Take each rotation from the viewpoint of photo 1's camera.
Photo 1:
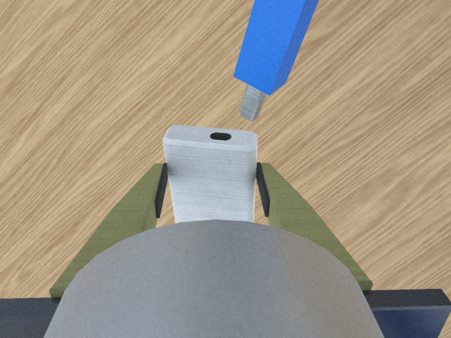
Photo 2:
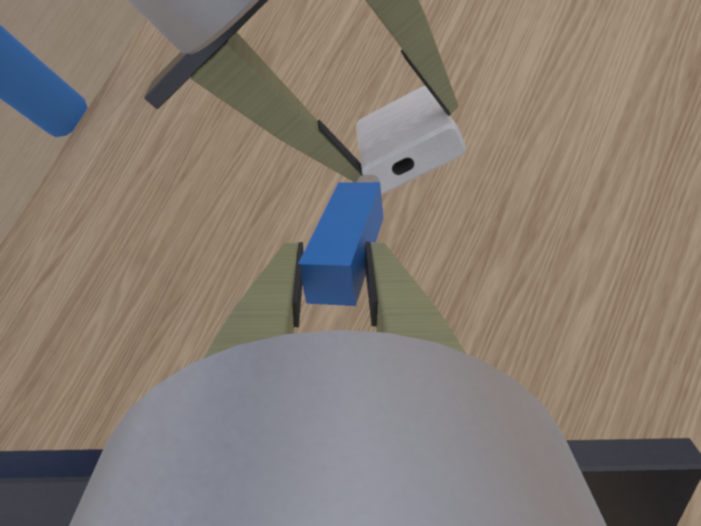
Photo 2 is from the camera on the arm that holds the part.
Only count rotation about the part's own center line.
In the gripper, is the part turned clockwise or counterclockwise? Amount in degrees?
Counterclockwise, 7°
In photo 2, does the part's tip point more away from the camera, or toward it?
Away
